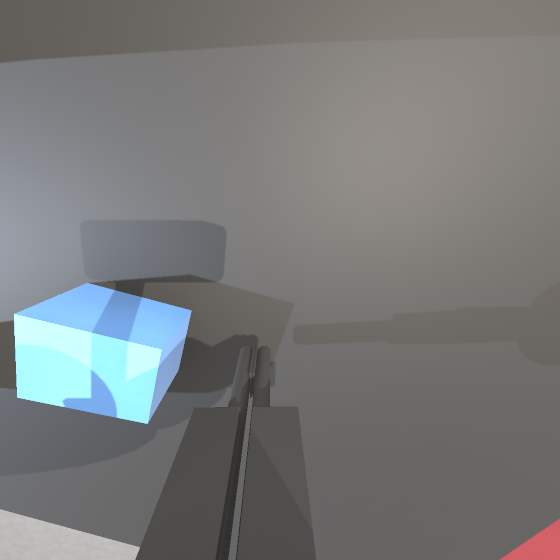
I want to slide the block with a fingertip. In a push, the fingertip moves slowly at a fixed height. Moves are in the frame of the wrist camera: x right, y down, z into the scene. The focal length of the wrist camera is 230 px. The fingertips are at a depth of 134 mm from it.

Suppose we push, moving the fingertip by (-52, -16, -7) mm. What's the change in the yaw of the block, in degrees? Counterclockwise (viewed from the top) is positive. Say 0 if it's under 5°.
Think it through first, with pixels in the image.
The push goes from (255, 356) to (159, 331).
In the image, it goes mostly left.
The center of mass is at (115, 348).
The push's line passes above the center of mass.
Pushing left, above the center of mass, turns it counterclockwise.
Answer: 16

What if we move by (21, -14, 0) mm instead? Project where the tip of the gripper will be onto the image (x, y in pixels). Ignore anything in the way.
(291, 332)

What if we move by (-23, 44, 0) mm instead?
(216, 432)

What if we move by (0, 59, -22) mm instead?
(251, 492)

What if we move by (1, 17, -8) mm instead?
(255, 393)
